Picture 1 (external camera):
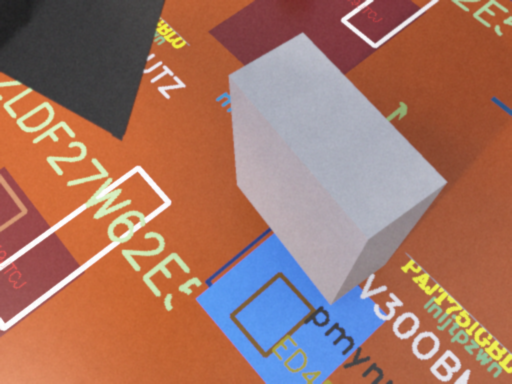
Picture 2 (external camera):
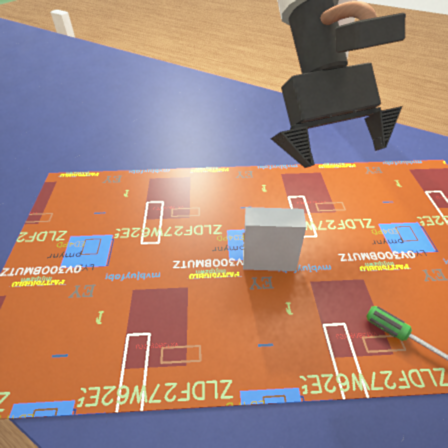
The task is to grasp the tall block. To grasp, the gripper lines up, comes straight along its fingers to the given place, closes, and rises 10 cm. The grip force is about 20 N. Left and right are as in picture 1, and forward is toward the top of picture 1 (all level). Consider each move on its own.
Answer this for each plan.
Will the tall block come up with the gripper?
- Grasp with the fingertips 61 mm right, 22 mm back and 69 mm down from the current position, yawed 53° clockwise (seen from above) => No
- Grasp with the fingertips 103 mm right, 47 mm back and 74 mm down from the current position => No
